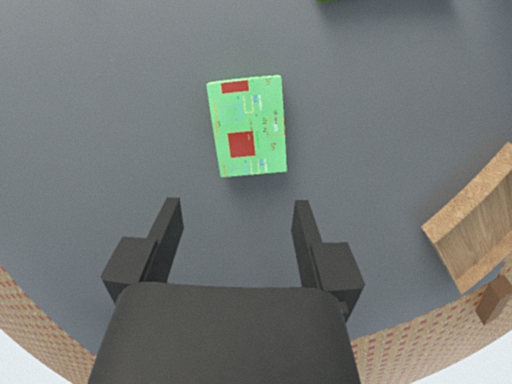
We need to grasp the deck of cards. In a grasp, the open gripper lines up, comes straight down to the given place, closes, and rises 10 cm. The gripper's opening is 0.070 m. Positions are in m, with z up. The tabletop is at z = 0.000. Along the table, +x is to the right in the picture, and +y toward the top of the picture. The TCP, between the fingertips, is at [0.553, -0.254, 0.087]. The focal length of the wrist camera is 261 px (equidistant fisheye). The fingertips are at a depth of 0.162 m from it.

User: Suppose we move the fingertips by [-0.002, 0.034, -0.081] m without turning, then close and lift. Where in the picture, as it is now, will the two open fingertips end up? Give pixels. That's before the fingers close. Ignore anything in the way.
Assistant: [197, 125] and [279, 126]

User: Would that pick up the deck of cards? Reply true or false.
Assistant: false
